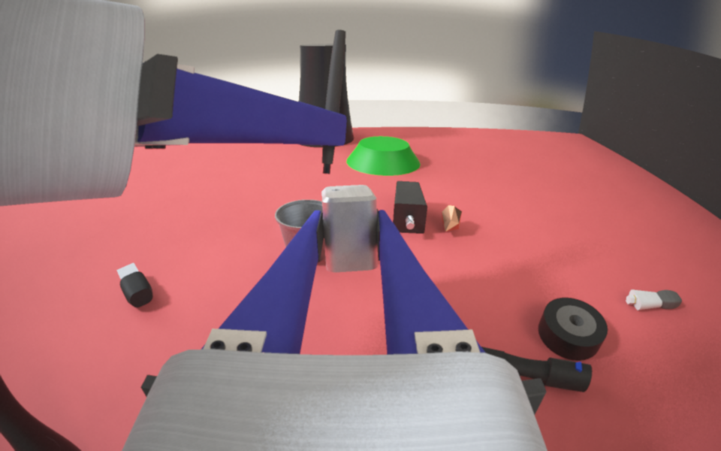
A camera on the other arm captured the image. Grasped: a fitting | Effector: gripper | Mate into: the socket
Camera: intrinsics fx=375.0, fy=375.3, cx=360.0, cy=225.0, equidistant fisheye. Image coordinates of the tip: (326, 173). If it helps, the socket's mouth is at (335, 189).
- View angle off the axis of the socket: 79°
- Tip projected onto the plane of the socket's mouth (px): (327, 189)
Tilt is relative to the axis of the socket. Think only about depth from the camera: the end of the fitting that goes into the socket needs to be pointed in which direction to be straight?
Away from the camera
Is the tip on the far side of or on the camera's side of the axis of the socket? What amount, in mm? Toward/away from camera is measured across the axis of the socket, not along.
Hard to tell from this view: probably between 3.0 mm to the camera's side and 9.0 mm to the far side. I'd look again from closer, or from another side.
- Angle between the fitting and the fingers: 92°
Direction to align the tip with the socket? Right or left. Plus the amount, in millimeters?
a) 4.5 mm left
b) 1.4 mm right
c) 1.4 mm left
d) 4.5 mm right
d
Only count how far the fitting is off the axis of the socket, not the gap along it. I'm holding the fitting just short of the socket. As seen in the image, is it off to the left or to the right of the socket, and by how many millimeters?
To the left, 4.5 mm
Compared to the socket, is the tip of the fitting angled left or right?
Left.
